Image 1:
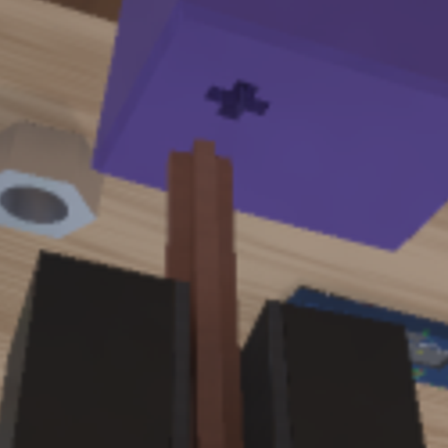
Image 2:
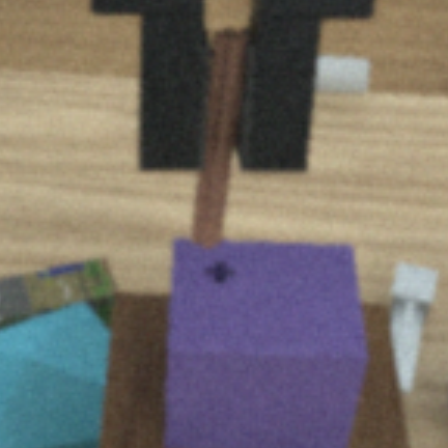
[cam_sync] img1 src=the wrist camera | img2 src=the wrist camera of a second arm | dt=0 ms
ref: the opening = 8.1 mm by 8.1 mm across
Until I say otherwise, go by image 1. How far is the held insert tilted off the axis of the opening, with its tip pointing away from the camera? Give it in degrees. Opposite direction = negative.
+9
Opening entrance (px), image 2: [219, 272]
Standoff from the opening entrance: 10.6 mm
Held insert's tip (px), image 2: [205, 241]
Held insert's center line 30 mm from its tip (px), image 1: [202, 372]
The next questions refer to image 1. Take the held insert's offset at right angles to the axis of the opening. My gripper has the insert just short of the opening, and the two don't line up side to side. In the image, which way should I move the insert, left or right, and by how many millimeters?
Right, 3.8 mm
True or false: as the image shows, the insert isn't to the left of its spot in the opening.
False
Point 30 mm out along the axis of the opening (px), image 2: [226, 185]
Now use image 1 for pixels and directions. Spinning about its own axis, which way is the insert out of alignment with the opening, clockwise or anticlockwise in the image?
It's out anticlockwise.
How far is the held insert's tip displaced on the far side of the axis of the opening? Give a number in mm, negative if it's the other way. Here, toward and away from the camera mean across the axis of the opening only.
-1.5
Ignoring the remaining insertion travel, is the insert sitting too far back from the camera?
No.
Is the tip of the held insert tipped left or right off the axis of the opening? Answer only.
Left
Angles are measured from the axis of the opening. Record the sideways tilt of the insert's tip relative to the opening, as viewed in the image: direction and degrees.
Left, 6°
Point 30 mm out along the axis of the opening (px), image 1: [214, 313]
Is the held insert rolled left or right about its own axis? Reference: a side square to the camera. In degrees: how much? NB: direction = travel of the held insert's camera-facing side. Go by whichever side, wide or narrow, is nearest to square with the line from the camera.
Right, 11 deg
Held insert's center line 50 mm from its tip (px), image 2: [228, 59]
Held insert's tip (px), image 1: [199, 160]
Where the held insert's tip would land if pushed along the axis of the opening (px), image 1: [207, 90]
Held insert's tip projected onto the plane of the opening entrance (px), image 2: [204, 270]
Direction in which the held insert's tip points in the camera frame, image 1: [0.00, -0.61, 0.79]
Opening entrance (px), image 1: [237, 100]
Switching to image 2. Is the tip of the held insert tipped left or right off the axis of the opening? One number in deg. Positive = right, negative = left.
-3
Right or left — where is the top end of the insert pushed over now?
It is pushed over to the right.
